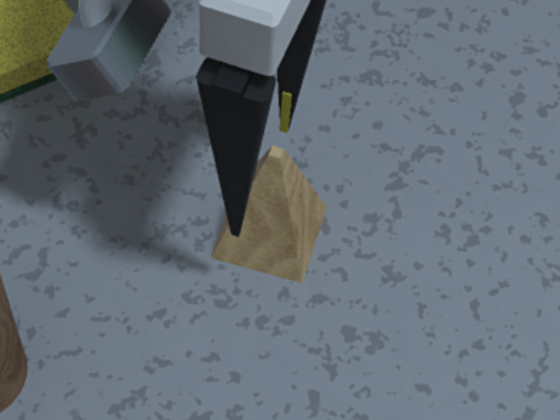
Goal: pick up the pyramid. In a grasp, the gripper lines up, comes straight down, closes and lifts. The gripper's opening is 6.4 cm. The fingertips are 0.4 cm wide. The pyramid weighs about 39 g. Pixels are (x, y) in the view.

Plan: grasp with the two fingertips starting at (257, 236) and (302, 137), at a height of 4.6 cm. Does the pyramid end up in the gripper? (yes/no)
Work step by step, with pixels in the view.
Way in: clear.
The fingers overlap it by 2.4 cm from their tips.
Width at the pads: 2.0 cm
Once gripped, the pads press on it about 20° from head-on.
Weight: about 39 g
Center of mass: (271, 211), 0.4 cm horizontally from the middle of where it's gripped
The pads can hold that.
Answer: yes
